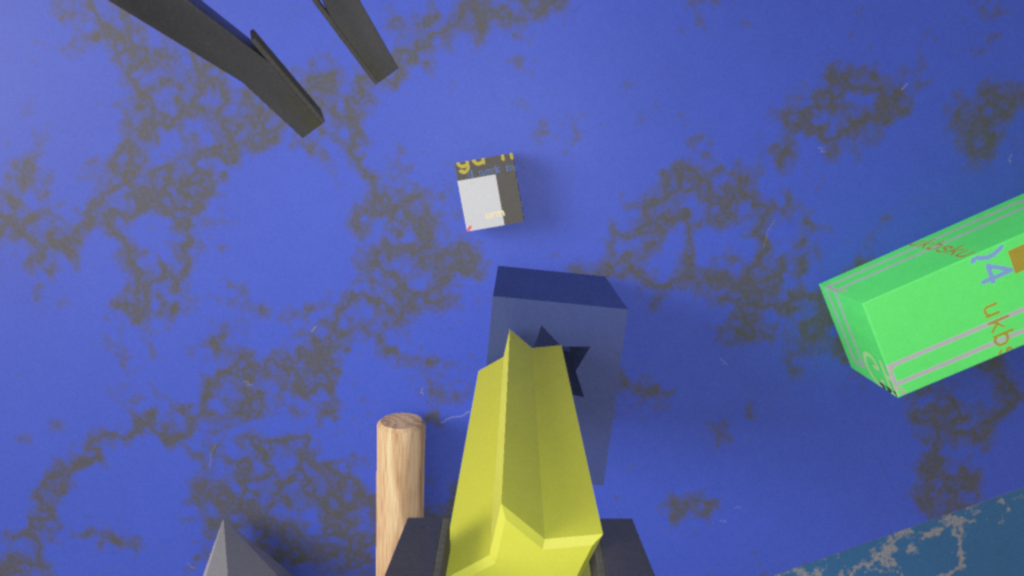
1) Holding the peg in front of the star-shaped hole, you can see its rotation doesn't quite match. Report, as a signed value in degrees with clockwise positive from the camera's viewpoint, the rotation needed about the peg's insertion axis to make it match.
+6 degrees
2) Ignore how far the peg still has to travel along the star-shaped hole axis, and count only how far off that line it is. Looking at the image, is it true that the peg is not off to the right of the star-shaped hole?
Yes
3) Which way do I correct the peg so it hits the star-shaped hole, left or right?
right
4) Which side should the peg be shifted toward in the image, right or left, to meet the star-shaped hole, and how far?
Right, 9.4 mm
